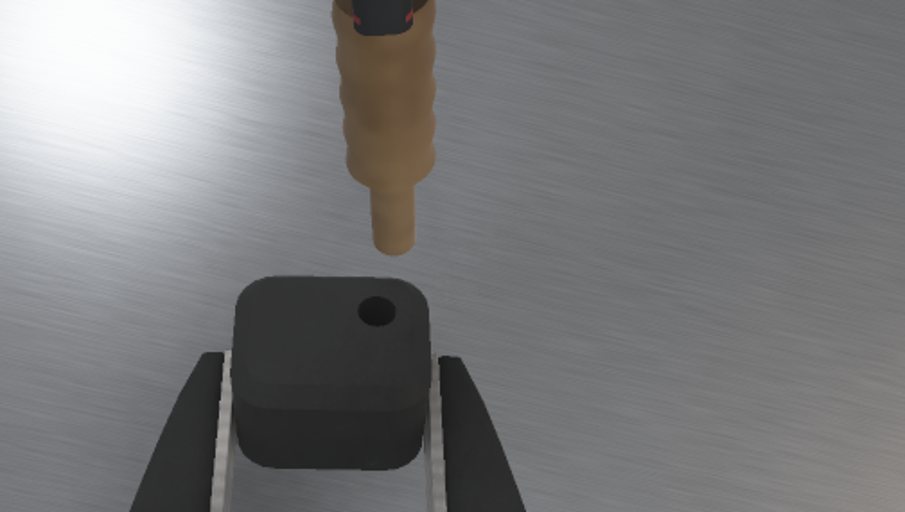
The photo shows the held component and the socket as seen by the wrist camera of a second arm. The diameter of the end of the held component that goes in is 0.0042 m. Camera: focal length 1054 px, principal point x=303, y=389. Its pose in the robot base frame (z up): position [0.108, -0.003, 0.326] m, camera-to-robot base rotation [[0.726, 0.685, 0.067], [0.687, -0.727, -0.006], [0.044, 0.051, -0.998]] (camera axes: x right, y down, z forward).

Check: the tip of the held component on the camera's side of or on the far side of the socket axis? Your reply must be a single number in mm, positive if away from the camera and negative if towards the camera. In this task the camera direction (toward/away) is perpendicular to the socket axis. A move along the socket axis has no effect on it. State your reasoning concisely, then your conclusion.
Tip at x=394, y=240, socket at x=377, y=311
Gap along the axis ≈ 24.9 mm
Pushed straight in, it lands at x=382, y=385
Its miss has a component of 73.4 px towards the camera
Scale that way ≈ 6.6 px/mm
Offset = 73.4 / 6.6 = 11.1 mm
So: -11.1
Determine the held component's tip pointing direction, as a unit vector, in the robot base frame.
[0.49, -0.32, -0.81]
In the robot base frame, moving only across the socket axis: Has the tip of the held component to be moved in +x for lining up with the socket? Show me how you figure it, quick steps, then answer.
Move right ≈ -1.3 mm, along [0.77, 0.63, 0.12]
Move away from the camera ≈ 11.1 mm, along [-0.45, 0.66, -0.60]
x: -1.3 × 0.77 + 11.1 × -0.45 = -6.0 mm
So: No
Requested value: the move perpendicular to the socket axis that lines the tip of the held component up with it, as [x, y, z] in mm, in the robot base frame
[-6.0, 6.5, -6.9]
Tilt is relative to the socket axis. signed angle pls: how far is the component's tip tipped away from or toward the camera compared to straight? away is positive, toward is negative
+3°
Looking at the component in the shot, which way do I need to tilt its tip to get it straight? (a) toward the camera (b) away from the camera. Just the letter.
a
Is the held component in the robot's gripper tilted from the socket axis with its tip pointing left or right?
Right
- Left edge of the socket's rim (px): x=357, y=309
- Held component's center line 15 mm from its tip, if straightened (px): x=404, y=121
